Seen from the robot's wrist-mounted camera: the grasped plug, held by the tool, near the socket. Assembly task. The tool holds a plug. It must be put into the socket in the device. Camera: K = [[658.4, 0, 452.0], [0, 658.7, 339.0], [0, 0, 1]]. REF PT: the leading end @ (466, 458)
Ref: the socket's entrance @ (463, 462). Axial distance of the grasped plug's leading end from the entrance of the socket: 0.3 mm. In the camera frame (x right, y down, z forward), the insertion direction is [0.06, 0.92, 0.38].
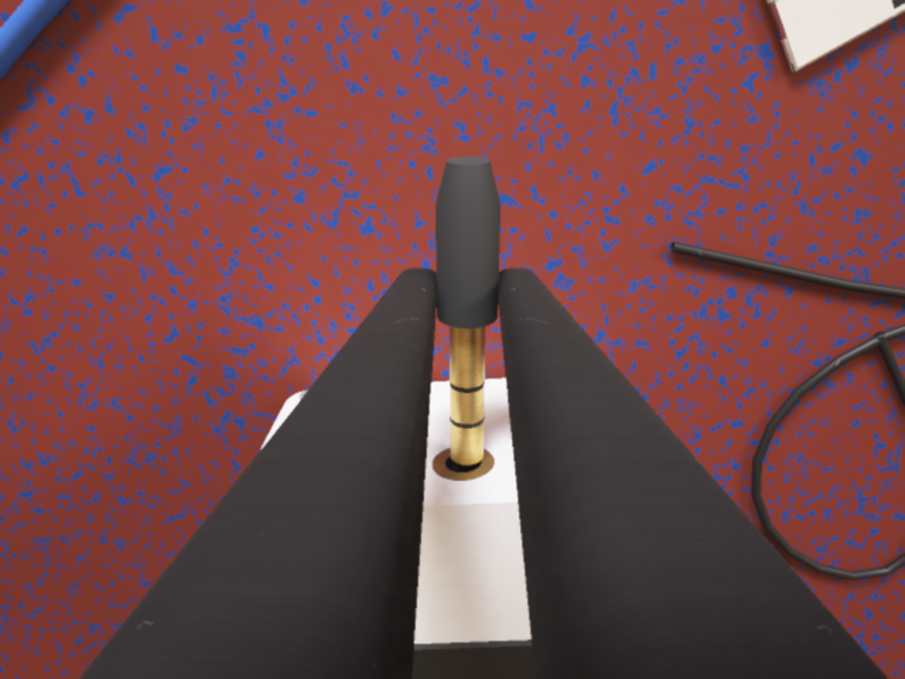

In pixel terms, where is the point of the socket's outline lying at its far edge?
(462, 452)

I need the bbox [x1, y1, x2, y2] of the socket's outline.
[445, 452, 481, 473]

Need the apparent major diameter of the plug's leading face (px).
23

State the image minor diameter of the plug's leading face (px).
14

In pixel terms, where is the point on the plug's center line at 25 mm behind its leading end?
(467, 341)

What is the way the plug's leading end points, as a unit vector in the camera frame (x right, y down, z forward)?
[0.01, 0.90, 0.44]

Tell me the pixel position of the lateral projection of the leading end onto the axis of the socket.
(463, 461)

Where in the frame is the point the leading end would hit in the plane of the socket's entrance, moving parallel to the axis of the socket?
(466, 460)

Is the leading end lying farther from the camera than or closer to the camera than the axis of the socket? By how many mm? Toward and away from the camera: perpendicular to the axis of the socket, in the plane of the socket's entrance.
0.7 mm farther

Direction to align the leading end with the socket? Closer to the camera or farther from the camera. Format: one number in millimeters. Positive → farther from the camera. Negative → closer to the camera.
-0.7

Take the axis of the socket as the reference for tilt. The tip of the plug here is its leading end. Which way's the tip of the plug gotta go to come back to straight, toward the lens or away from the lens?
Toward

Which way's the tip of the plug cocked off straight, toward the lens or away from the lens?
Away

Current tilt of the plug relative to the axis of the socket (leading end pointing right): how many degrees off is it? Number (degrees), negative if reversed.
-3

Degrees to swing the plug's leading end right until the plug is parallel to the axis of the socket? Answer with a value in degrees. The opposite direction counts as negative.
3

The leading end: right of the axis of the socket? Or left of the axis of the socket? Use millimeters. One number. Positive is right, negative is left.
0.7
